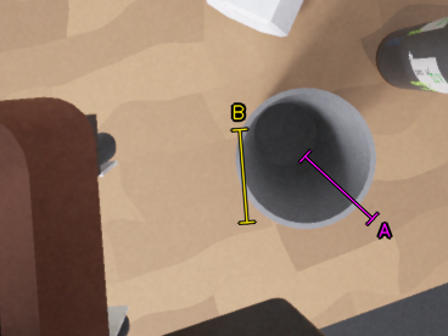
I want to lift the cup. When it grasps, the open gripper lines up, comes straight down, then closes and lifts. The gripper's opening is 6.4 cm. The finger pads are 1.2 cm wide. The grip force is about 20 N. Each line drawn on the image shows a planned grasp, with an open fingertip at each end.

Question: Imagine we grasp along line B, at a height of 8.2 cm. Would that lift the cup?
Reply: No.
